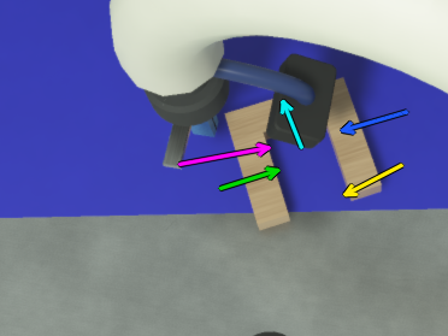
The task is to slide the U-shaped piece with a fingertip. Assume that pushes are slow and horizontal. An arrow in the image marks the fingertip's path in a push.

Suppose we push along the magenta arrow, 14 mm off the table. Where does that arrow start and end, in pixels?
From (179, 164) to (268, 147)

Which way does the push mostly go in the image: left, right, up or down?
right

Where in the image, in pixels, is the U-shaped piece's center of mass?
(299, 144)

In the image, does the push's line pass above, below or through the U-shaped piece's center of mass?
Through it

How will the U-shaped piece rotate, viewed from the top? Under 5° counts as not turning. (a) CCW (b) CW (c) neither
c
